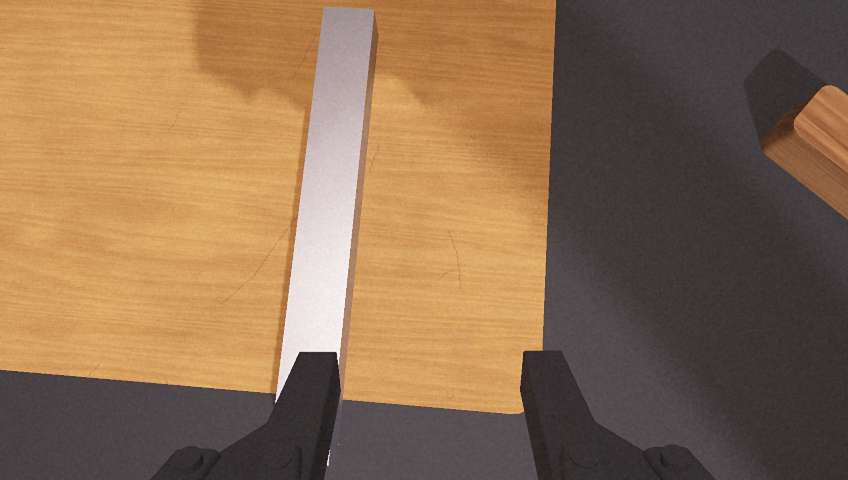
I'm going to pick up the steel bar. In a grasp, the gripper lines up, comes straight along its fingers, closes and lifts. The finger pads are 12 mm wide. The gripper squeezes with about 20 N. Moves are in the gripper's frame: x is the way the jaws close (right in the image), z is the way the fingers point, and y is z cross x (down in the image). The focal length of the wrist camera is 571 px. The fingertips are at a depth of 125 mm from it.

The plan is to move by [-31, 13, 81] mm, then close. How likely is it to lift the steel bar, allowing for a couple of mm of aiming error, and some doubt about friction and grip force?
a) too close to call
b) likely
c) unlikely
a

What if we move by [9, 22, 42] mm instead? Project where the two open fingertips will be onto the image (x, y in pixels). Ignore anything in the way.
[394, 333] and [526, 332]

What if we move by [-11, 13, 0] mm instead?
[294, 415] and [468, 414]

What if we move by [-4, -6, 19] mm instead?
[332, 302] and [496, 301]

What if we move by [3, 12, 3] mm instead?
[356, 402] and [528, 402]

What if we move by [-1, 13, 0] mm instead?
[340, 415] and [514, 414]

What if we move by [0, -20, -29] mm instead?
[303, 397] and [557, 396]
